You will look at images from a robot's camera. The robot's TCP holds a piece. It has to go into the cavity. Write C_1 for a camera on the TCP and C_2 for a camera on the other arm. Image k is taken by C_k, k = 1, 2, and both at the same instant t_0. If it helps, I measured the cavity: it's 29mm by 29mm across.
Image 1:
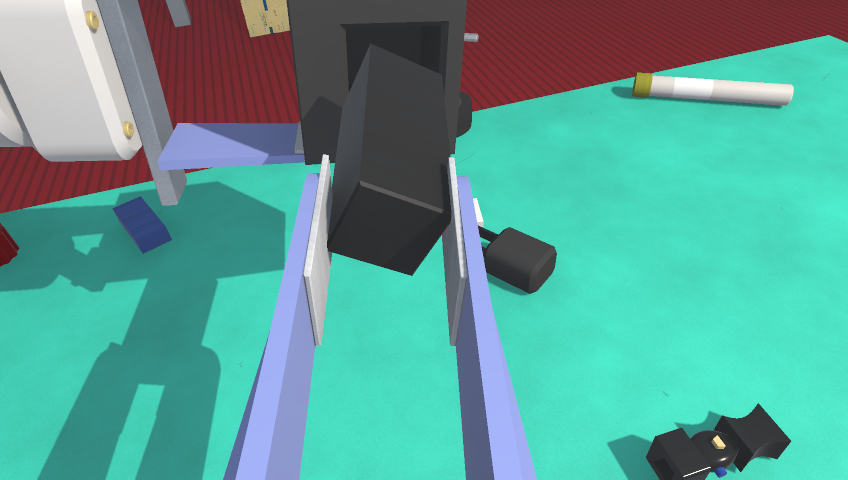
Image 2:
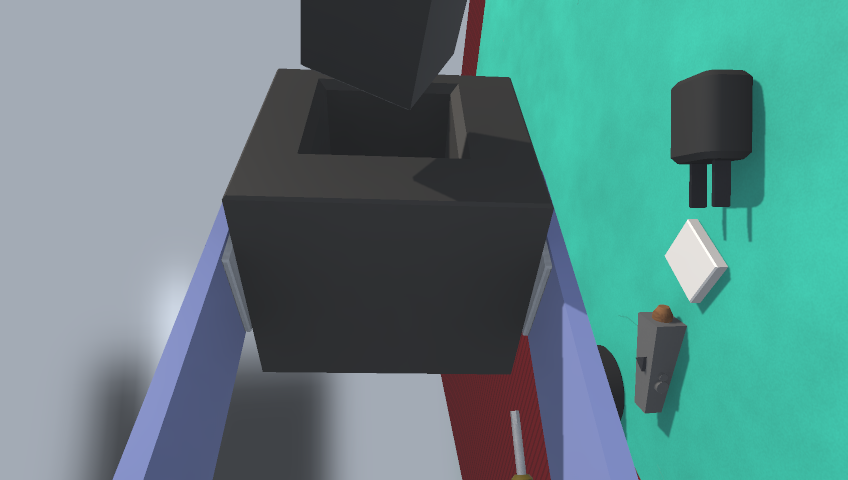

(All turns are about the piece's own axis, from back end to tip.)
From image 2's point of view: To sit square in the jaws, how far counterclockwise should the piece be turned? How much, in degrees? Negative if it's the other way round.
+23
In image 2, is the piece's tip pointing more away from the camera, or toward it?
away
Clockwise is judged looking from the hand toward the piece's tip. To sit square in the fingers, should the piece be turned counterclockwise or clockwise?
counterclockwise
